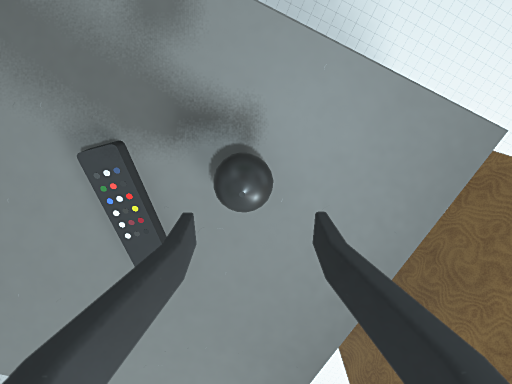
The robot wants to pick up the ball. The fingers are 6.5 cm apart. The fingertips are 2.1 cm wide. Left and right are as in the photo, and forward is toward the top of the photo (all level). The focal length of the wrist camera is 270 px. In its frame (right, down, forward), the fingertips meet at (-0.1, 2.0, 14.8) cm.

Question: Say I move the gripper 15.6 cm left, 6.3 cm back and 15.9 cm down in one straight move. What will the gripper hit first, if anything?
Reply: Nothing

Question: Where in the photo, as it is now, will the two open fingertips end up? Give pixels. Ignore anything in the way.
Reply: (94, 206) and (149, 206)
